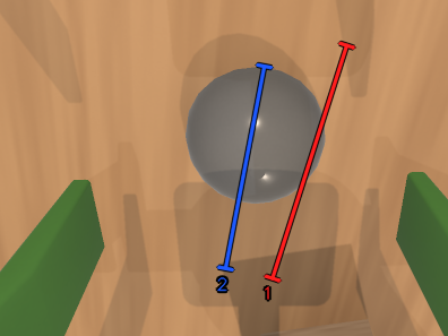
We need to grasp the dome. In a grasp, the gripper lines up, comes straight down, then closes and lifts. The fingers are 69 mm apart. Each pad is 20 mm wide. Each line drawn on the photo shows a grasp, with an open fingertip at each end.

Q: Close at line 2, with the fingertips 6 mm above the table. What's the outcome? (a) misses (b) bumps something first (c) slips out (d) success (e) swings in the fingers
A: d
